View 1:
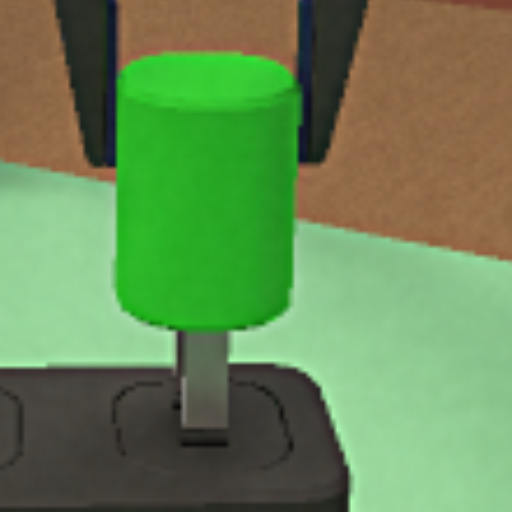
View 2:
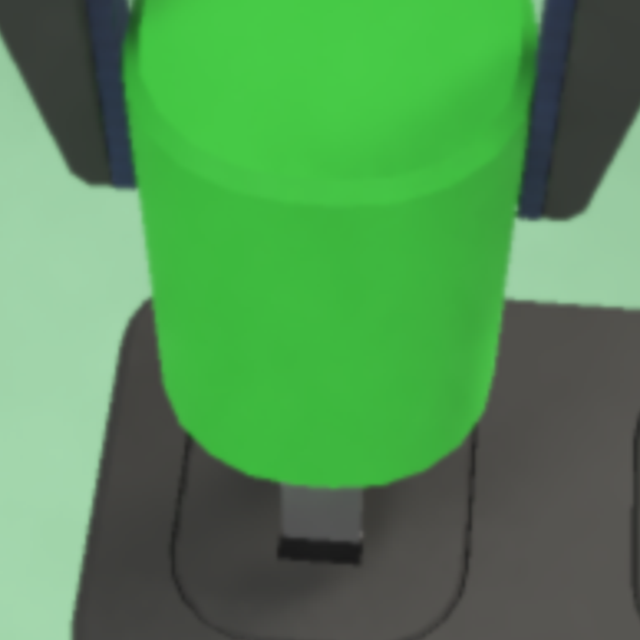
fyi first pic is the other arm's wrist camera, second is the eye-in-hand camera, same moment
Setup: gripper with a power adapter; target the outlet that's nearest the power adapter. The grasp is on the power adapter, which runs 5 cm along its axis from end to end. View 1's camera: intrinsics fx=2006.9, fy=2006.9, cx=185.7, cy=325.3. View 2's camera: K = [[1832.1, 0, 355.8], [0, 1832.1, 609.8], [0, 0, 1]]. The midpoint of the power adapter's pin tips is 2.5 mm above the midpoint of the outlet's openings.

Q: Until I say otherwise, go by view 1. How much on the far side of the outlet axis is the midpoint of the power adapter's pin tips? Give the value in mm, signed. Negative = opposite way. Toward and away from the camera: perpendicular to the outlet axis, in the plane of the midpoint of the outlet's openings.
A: 0
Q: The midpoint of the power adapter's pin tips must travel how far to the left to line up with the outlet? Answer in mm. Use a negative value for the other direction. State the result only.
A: 0
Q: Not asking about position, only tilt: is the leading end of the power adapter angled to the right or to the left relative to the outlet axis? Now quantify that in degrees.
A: 0°
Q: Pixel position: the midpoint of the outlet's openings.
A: (200, 424)
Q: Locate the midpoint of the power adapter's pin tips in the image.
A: (200, 409)
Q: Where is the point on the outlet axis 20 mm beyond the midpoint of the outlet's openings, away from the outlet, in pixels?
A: (204, 296)
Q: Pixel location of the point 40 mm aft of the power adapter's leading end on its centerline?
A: (206, 143)
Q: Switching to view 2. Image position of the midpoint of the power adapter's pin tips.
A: (329, 468)
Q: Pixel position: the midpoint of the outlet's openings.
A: (326, 485)
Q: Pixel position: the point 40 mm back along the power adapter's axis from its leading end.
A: (331, 137)
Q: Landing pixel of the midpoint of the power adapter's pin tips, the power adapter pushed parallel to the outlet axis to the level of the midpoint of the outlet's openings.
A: (329, 483)
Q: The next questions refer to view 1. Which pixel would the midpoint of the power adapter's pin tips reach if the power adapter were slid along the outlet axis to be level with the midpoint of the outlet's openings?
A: (199, 424)
